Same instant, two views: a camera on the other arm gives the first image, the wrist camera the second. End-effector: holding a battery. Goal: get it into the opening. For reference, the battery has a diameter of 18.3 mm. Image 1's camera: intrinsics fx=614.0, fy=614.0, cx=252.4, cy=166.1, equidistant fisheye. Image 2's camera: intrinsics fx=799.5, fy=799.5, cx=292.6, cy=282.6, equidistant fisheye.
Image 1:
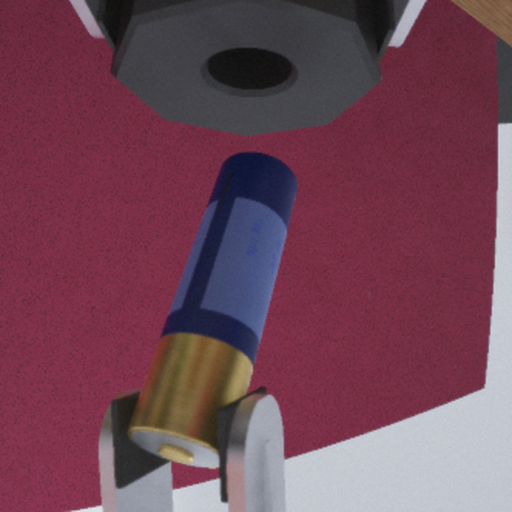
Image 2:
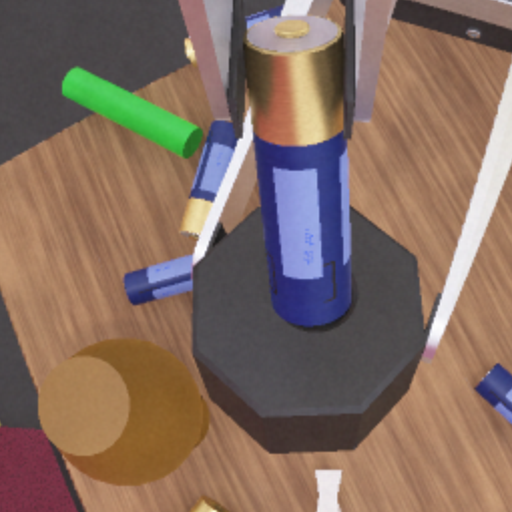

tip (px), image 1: (258, 179)
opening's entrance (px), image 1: (249, 74)
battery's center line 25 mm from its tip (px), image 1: (232, 267)
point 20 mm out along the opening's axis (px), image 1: (245, 154)
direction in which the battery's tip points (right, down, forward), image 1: [0.22, -0.71, 0.67]
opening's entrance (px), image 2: (315, 292)
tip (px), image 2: (311, 299)
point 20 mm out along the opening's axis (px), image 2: (315, 257)
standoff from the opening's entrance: 21.3 mm
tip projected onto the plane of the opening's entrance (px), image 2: (311, 333)
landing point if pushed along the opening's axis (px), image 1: (261, 97)

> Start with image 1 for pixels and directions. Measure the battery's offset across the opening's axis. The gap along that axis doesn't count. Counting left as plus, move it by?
3.2 mm

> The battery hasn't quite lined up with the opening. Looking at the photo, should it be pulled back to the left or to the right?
It should be pulled back to the left.

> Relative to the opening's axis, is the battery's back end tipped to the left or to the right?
left

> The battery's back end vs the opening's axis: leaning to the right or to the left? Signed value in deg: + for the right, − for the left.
-11

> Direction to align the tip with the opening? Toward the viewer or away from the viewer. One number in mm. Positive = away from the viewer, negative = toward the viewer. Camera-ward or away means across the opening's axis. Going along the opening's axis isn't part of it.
-11.0

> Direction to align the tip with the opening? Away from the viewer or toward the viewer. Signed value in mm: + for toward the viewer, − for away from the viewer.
11.0

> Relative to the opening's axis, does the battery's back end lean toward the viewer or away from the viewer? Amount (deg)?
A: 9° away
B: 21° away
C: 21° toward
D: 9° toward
C

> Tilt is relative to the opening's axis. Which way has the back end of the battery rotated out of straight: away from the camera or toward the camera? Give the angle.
Toward the camera, 21°
